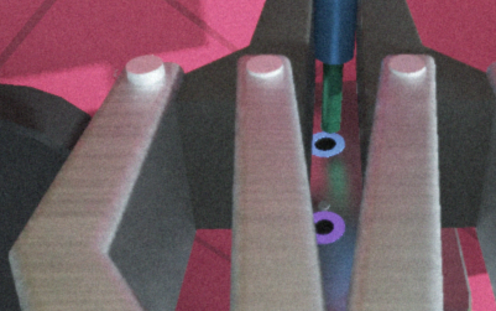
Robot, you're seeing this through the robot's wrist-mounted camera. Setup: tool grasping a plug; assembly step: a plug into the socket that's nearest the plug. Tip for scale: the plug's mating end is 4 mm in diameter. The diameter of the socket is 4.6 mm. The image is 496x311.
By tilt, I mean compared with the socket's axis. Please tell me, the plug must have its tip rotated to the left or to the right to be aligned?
To the right.

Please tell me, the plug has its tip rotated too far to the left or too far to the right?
Too far to the left.

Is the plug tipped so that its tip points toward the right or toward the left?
Its tip points toward the left.

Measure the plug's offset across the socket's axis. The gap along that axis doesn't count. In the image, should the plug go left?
Yes

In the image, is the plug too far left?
No
